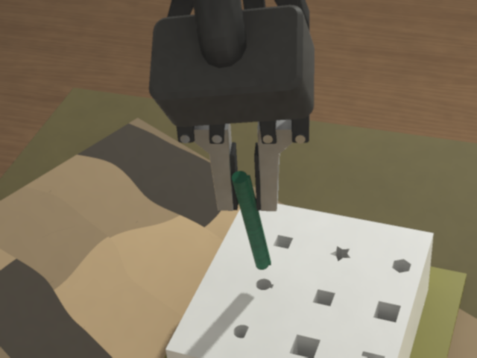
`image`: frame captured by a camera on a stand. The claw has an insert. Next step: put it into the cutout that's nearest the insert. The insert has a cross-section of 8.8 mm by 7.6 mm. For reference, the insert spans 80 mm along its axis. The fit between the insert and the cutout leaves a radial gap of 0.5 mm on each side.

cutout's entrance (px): [263, 284]
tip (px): [262, 264]
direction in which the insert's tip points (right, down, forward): [0.16, 0.59, 0.79]
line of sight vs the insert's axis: 32°
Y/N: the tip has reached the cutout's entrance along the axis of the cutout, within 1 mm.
no
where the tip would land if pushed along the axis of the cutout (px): [263, 277]
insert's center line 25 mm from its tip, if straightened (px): [259, 231]
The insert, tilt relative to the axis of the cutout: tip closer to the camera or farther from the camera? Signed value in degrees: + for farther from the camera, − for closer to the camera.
12
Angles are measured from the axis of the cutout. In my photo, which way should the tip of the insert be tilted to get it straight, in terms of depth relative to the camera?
Toward the camera
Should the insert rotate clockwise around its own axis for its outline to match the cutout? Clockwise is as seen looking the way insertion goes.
yes
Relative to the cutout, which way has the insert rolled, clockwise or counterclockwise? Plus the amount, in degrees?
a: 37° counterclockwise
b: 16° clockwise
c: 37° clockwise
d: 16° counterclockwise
d
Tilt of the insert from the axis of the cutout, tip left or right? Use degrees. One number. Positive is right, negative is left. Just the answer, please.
5
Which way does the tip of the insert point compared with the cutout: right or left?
Right
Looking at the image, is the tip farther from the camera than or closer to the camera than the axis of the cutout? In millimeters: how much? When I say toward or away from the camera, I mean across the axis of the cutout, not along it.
5 mm farther
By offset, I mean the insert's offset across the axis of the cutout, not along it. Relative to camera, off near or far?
Far
